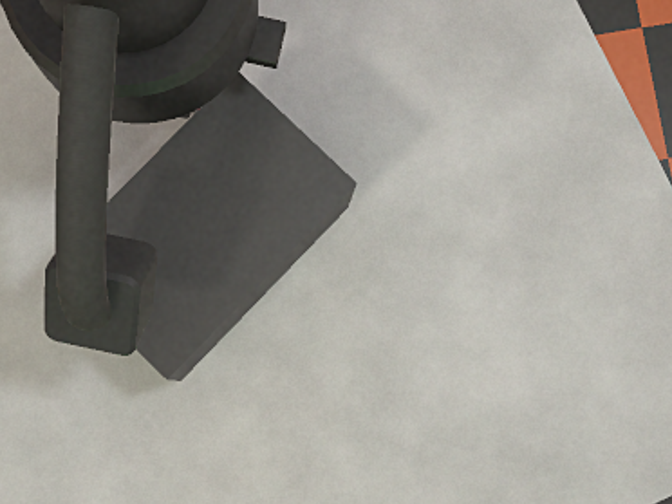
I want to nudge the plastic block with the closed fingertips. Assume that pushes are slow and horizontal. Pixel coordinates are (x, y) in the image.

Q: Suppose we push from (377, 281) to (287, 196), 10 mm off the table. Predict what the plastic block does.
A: It slides, and turns counterclockwise by about 35° (seen from above).
